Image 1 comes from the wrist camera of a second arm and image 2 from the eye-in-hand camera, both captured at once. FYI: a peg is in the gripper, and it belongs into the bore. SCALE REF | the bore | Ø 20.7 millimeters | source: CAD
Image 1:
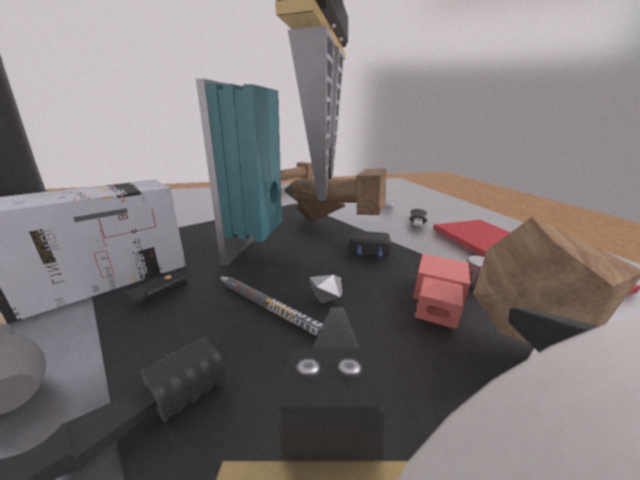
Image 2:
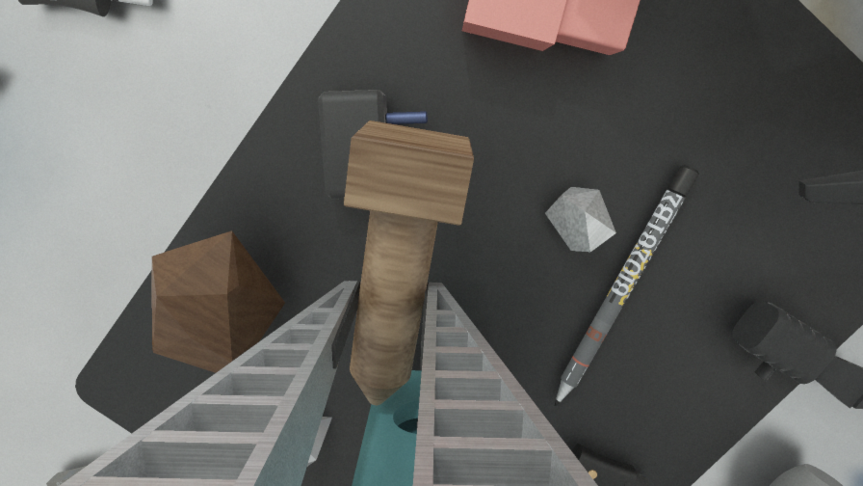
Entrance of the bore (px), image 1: [274, 192]
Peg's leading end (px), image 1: [285, 190]
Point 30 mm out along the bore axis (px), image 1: [307, 195]
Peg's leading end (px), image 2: [375, 400]
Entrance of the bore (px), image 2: [423, 416]
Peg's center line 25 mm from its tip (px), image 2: [385, 335]
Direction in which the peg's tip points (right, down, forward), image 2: [-0.16, 0.93, 0.34]
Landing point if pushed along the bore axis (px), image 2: [375, 413]
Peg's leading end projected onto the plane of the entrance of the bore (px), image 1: [280, 189]
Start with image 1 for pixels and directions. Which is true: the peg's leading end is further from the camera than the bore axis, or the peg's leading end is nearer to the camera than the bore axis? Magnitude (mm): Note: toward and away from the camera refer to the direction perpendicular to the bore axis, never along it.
15.9 mm further
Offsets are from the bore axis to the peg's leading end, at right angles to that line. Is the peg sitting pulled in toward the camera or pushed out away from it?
Pushed out away from the camera, 15.9 mm.
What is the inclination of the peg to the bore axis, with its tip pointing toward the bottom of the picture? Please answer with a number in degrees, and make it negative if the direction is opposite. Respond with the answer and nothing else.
4
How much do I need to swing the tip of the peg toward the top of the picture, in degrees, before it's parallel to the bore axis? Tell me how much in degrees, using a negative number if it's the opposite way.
4
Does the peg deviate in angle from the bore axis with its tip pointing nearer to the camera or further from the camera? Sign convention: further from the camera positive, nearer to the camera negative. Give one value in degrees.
10
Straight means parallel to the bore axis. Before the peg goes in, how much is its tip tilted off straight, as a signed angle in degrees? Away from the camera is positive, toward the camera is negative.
+10°
